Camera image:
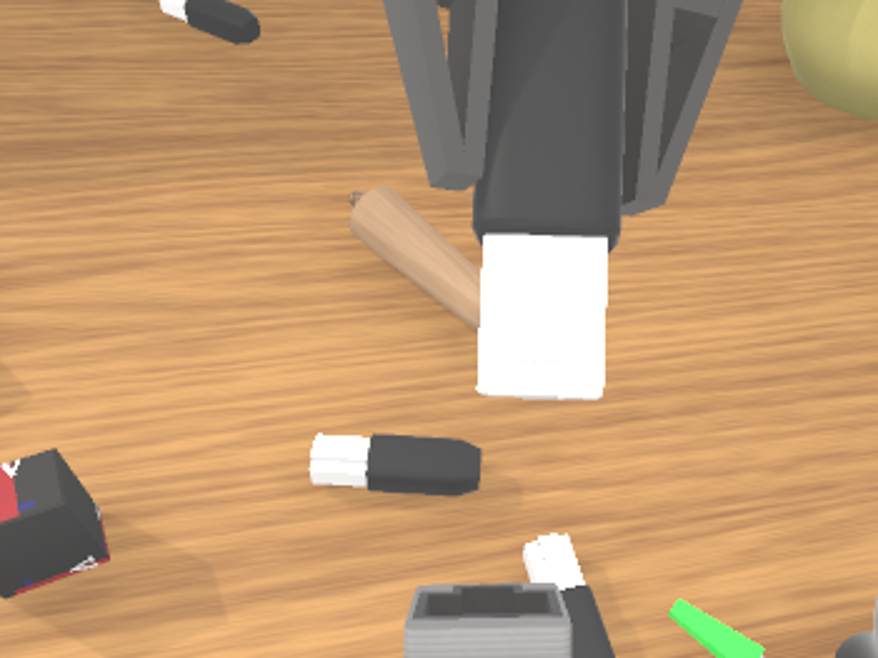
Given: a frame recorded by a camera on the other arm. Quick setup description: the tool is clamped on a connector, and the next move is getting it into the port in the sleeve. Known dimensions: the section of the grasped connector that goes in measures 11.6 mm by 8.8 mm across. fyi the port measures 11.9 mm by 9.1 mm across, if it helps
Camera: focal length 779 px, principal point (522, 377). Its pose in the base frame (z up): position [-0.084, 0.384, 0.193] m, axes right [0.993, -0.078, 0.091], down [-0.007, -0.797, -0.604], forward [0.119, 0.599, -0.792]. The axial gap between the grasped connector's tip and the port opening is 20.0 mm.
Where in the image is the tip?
(540, 396)
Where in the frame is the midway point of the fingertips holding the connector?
(548, 195)
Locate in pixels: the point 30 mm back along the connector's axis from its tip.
(552, 93)
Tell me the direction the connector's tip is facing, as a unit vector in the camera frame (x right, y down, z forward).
[-0.04, 1.00, -0.07]
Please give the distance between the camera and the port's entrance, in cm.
7.8 cm
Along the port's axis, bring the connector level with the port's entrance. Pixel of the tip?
(542, 604)
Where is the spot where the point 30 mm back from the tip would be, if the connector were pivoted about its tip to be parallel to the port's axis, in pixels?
(539, 83)
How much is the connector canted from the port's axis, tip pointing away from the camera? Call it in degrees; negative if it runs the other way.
-4
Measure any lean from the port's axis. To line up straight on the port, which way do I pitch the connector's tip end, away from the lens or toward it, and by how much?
Away from the lens, 4°
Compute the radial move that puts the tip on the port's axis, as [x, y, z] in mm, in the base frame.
[-5.2, 0.6, -0.7]
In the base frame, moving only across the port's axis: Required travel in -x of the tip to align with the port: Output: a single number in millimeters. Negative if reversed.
5.2
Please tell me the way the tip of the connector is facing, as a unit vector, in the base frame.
[-0.05, -0.83, -0.55]
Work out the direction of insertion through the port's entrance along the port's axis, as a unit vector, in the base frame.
[0.00, -0.79, -0.61]
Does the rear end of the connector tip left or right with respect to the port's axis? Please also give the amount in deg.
right, 3°
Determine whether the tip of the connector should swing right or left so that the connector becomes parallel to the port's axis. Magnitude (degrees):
right, 3°
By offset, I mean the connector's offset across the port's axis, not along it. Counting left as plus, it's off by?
-5.2 mm
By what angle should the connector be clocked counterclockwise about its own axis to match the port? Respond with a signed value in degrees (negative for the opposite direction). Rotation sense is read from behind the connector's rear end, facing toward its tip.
6
